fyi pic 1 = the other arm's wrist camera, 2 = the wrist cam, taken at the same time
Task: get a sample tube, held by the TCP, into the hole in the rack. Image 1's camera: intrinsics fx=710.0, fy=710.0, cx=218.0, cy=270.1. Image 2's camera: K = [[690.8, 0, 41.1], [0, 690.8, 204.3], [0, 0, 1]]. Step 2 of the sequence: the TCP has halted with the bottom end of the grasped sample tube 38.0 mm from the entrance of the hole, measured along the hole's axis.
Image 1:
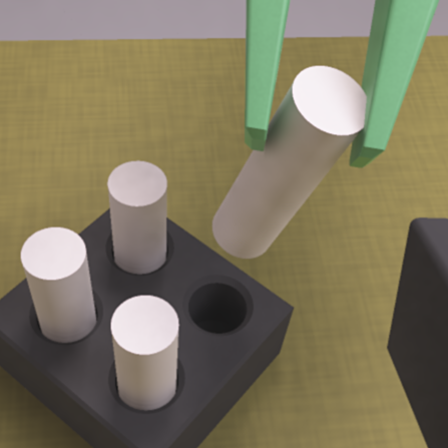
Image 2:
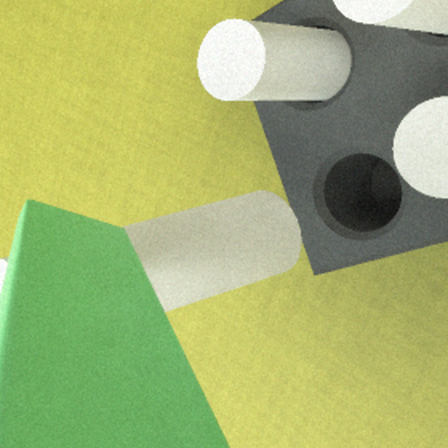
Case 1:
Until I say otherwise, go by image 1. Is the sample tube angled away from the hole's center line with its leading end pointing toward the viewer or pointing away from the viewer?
away
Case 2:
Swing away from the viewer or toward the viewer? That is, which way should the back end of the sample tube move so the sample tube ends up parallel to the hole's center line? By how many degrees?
away, 6°
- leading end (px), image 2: (271, 230)
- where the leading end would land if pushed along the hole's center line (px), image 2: (357, 212)
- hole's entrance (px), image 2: (357, 193)
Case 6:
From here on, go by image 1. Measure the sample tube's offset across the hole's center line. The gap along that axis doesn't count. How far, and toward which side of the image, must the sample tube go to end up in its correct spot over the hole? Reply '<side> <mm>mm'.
left 4mm
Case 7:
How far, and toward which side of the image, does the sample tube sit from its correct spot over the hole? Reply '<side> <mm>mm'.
right 4mm
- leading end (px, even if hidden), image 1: (241, 231)
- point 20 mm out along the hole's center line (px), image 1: (222, 272)
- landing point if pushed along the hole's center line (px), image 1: (230, 298)
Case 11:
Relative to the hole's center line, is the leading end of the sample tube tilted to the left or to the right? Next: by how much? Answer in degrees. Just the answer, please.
left, 14°
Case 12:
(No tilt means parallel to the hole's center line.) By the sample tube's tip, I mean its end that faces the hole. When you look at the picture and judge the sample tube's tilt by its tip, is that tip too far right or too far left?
The tip is too far left.
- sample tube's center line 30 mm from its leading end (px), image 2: (158, 264)
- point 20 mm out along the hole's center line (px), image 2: (315, 200)
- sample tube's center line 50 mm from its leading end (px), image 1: (308, 133)
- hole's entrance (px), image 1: (218, 304)
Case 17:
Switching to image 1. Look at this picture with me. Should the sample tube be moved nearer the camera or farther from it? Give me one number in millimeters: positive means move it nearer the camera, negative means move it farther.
+3 mm
